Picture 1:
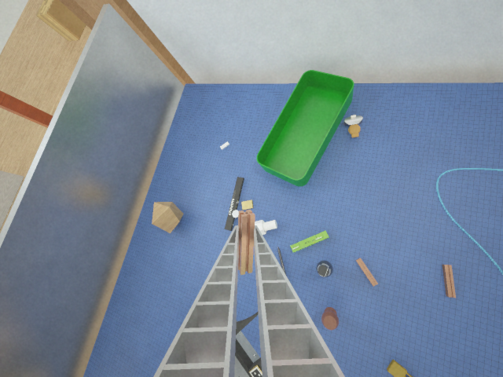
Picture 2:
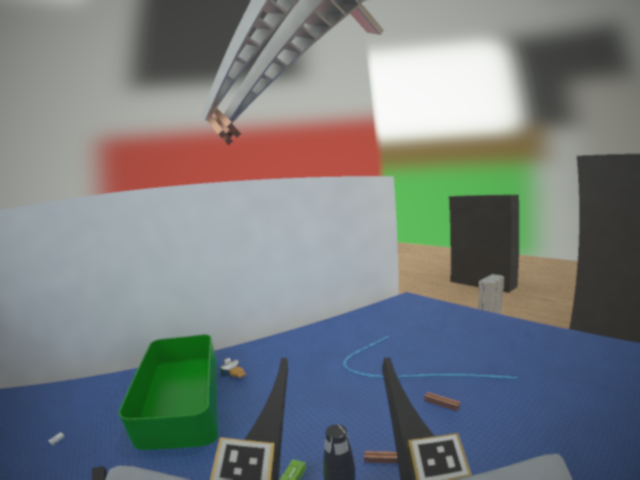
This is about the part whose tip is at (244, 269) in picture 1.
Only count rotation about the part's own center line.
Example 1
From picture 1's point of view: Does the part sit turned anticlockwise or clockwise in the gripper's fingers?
anticlockwise

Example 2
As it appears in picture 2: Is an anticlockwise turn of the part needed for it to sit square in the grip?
yes

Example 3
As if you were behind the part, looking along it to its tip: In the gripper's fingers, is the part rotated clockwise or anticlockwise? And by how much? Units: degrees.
anticlockwise, 18 degrees

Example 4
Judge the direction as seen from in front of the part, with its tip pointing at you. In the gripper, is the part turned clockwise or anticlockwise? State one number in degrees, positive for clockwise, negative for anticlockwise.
+18
